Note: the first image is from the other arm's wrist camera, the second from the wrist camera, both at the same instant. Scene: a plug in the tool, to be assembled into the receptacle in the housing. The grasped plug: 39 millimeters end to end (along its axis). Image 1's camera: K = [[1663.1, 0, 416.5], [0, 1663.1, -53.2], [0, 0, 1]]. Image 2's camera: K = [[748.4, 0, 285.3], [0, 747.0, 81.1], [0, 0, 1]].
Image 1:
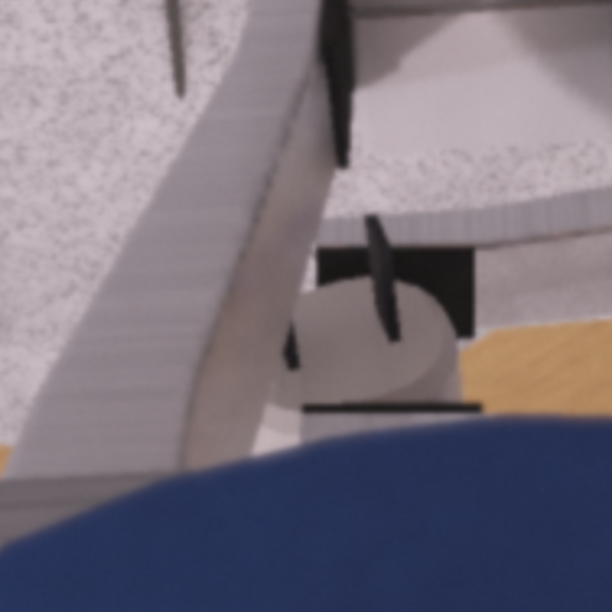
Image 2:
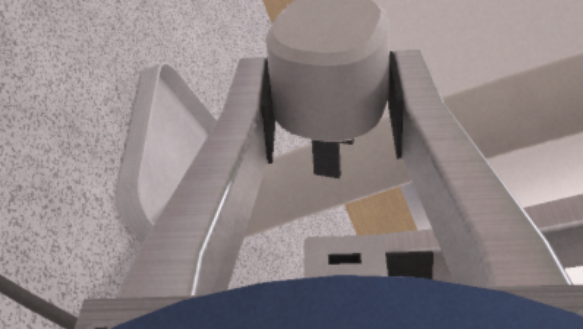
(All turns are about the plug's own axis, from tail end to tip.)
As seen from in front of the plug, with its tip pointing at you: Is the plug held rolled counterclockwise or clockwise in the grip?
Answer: counterclockwise
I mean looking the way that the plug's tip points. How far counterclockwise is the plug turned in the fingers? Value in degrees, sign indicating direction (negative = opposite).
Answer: -17
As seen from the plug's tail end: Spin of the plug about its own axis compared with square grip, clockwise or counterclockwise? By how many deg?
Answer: clockwise, 17 deg
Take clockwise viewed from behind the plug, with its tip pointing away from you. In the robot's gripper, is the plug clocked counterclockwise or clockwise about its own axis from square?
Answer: clockwise
